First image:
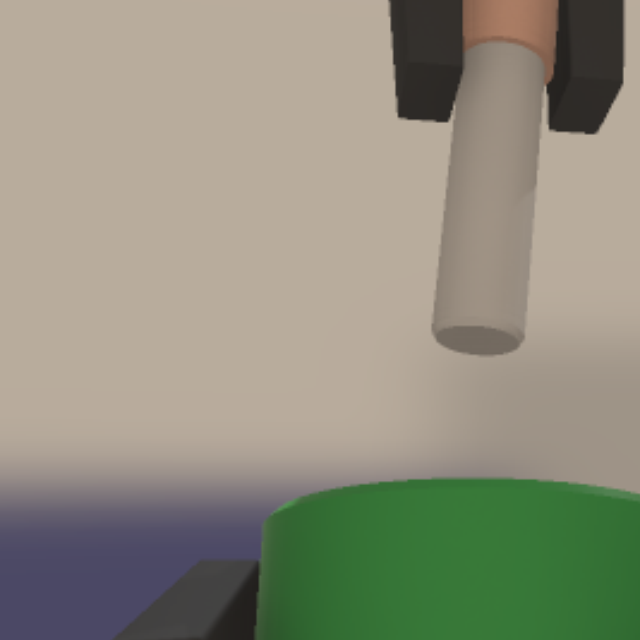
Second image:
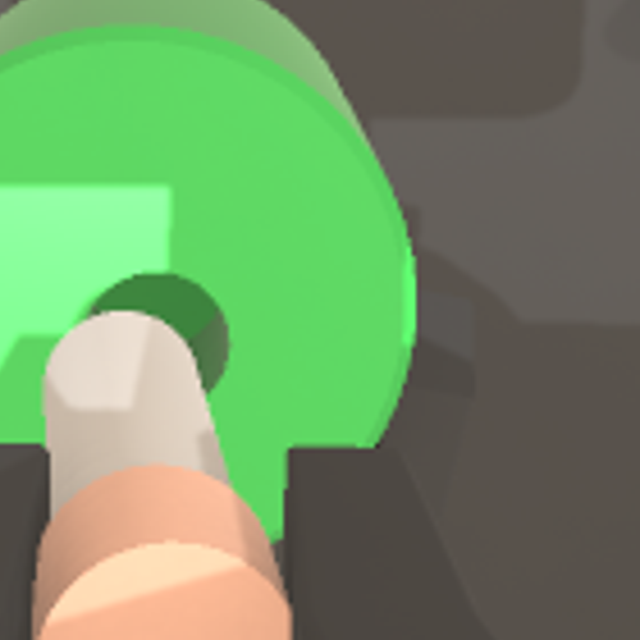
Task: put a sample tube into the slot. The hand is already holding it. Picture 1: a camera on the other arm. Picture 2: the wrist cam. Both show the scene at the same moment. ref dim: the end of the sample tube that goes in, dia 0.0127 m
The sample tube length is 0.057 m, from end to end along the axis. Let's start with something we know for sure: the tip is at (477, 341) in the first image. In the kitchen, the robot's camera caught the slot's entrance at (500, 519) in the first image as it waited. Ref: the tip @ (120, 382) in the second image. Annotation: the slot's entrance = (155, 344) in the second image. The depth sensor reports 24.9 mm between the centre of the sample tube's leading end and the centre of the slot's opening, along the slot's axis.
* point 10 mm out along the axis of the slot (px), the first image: (500, 442)
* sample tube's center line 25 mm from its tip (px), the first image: (492, 177)
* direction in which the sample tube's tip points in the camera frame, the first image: [-0.08, 0.94, -0.33]
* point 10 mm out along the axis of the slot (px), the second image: (154, 373)
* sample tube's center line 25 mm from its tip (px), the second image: (137, 483)
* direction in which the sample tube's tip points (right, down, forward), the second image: [-0.12, -0.15, 0.98]
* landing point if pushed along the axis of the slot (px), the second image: (127, 308)
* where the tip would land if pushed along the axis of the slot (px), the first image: (475, 523)
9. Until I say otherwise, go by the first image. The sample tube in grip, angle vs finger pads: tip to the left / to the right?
left
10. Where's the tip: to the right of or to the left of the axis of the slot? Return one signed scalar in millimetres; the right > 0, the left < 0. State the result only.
-3.2
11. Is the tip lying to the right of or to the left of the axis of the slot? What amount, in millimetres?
left, 3.2 mm
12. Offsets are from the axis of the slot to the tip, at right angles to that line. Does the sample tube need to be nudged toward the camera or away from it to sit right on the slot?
Toward it
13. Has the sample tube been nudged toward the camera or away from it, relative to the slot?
Away from it
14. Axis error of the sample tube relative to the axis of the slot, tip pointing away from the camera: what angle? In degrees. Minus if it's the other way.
-0.3
